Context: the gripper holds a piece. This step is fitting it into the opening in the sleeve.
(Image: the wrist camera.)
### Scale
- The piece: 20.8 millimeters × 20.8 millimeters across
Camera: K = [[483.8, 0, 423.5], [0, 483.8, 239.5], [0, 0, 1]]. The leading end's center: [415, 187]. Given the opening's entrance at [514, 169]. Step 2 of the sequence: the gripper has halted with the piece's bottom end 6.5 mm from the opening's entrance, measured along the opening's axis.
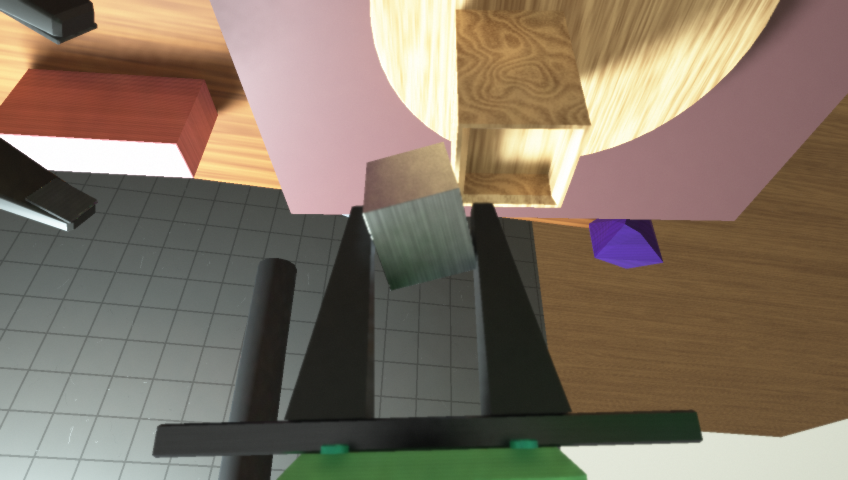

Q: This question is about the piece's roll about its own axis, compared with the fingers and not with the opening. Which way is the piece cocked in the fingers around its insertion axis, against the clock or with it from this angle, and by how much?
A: Against the clock, 13°
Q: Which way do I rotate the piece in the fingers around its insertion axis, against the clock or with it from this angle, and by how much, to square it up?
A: With the clock, 13°
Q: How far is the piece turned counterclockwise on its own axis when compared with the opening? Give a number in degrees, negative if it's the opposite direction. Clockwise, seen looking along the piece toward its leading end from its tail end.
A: 13
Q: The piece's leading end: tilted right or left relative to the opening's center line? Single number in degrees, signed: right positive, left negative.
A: -8
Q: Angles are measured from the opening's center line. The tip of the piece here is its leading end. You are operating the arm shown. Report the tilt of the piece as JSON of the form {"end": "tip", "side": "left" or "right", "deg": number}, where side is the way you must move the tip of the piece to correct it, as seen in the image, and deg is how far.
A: {"end": "tip", "side": "right", "deg": 8}
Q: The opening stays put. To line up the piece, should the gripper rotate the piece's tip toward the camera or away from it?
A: Rotate the tip 26° toward the camera.
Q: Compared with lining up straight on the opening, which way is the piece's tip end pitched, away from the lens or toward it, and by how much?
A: Away from the lens, 26°
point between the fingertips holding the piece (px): [422, 209]
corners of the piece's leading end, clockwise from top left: [366, 162], [443, 141], [460, 210], [389, 229]
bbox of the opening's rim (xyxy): [463, 133, 574, 200]
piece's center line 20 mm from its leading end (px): [420, 221]
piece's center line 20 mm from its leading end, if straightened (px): [412, 248]
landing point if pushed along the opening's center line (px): [415, 169]
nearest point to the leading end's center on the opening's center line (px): [516, 187]
